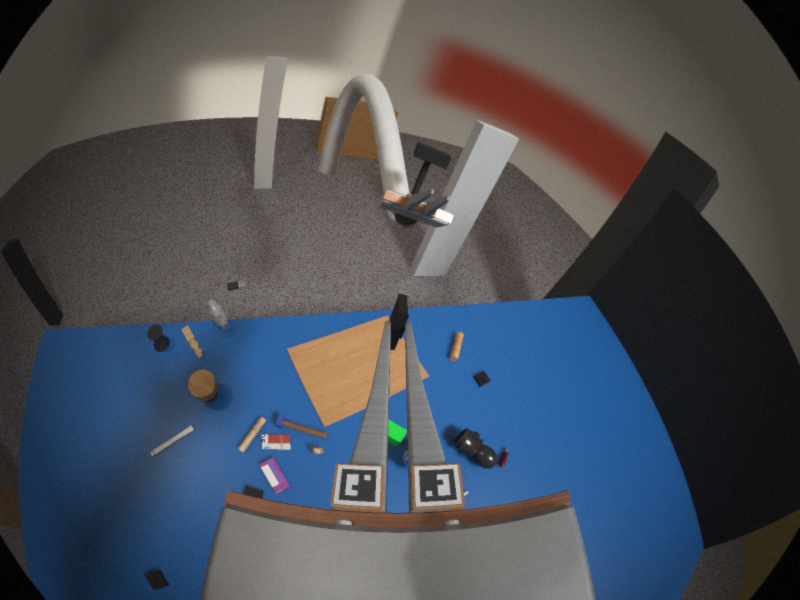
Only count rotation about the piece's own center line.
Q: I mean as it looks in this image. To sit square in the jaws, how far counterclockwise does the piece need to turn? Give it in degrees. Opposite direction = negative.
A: 17

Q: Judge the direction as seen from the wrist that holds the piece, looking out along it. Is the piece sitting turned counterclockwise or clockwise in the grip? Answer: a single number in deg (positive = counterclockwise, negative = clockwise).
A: -17
